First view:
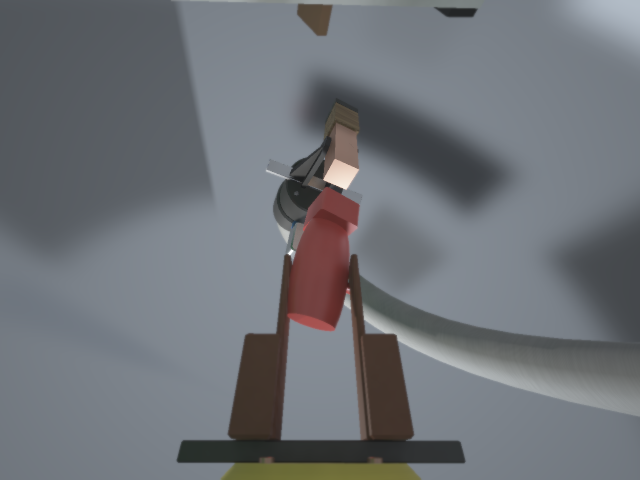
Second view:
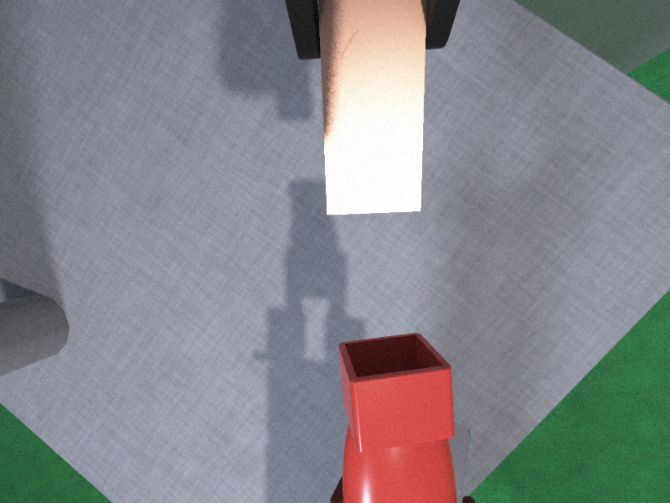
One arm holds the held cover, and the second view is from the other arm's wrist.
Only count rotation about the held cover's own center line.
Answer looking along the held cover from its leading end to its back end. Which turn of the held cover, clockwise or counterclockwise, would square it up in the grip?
Clockwise
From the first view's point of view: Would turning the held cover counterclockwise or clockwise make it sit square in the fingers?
Counterclockwise
